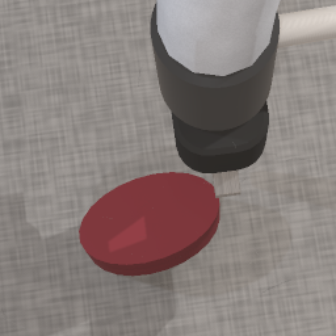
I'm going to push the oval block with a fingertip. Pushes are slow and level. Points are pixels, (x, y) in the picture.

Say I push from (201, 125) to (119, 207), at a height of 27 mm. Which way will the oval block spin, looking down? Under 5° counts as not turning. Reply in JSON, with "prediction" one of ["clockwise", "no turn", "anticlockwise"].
{"prediction": "anticlockwise"}
